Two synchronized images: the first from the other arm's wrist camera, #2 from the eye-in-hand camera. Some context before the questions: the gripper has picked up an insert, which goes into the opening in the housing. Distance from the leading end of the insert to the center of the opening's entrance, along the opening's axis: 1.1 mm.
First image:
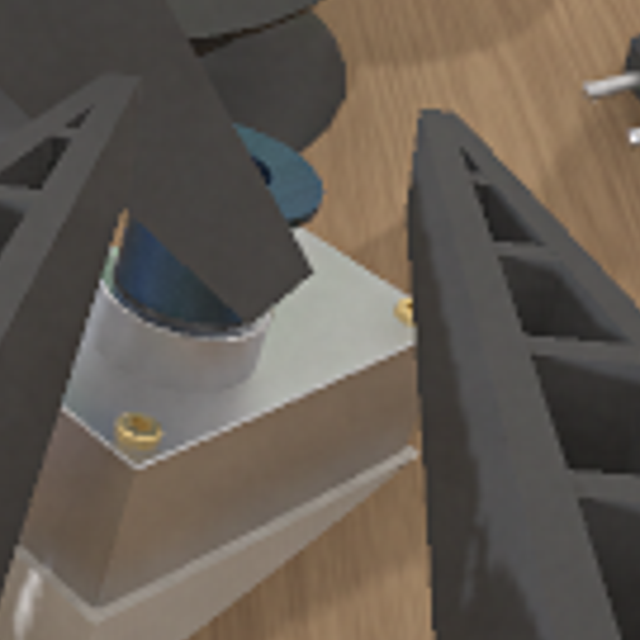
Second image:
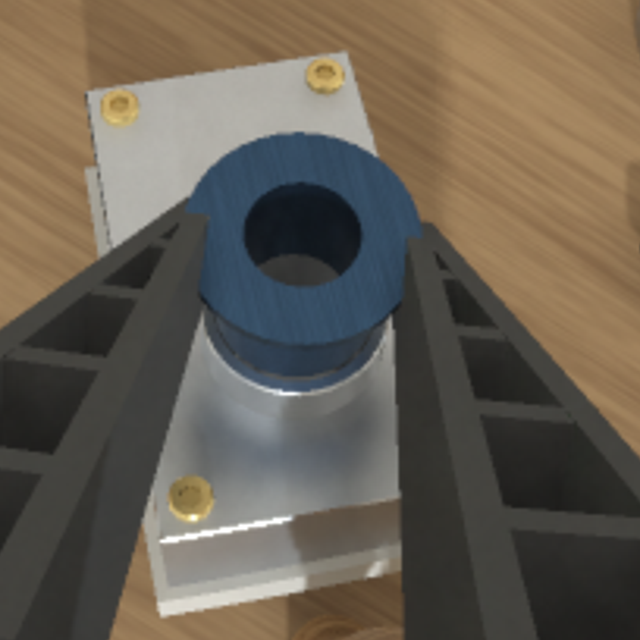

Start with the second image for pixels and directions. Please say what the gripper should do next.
It's lined up and straight, so push it straight in.
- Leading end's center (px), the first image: [188, 281]
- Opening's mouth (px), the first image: [187, 287]
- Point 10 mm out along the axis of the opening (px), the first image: [202, 233]
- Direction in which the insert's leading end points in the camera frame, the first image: [-0.23, 0.89, 0.38]
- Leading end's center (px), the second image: [295, 302]
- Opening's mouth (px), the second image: [295, 305]
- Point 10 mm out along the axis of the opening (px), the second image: [298, 275]
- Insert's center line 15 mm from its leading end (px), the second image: [300, 254]
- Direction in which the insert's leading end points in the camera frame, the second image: [0.00, 0.52, 0.85]
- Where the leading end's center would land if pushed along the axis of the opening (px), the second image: [294, 305]
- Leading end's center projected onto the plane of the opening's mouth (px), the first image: [187, 287]
